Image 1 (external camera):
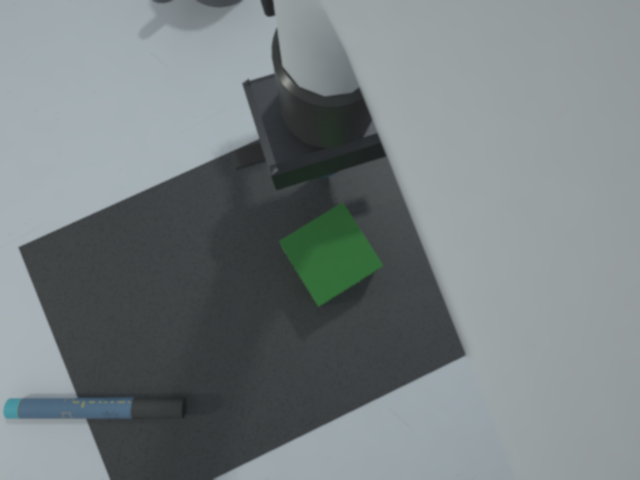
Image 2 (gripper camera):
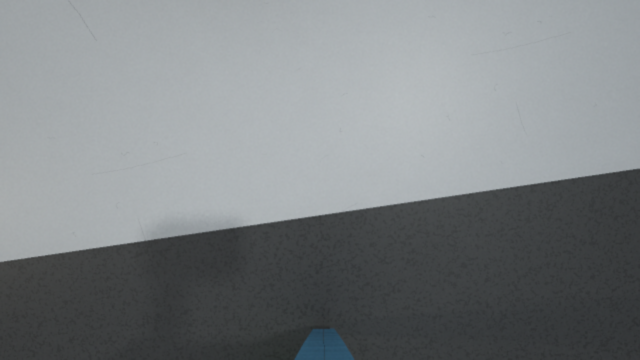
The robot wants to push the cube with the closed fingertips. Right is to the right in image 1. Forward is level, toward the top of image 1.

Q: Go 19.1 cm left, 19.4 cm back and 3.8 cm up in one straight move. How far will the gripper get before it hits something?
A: All the way
